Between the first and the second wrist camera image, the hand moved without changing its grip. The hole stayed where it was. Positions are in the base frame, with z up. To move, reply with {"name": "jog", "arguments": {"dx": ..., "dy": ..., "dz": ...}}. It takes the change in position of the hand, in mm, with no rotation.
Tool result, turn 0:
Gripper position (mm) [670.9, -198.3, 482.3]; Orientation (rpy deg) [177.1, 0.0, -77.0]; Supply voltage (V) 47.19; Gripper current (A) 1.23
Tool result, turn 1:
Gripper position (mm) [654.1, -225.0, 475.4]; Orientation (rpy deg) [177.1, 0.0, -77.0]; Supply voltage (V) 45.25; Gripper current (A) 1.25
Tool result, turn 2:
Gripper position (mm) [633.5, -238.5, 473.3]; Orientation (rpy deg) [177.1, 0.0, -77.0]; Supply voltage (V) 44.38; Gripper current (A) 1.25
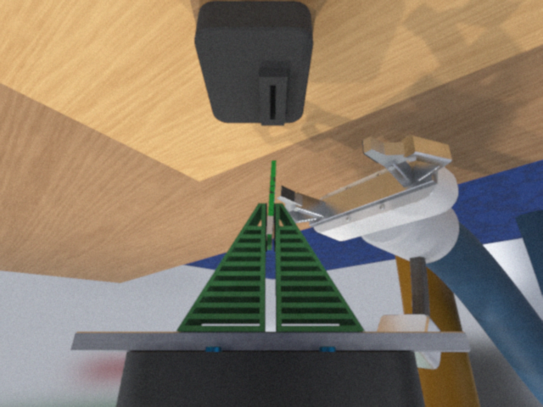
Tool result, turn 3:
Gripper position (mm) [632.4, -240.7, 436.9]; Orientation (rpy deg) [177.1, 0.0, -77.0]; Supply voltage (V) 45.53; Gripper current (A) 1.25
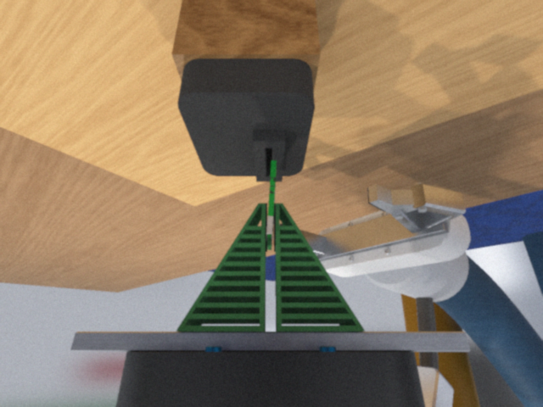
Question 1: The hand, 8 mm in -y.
{"name": "jog", "arguments": {"dx": 0.0, "dy": -8.0, "dz": 0.0}}
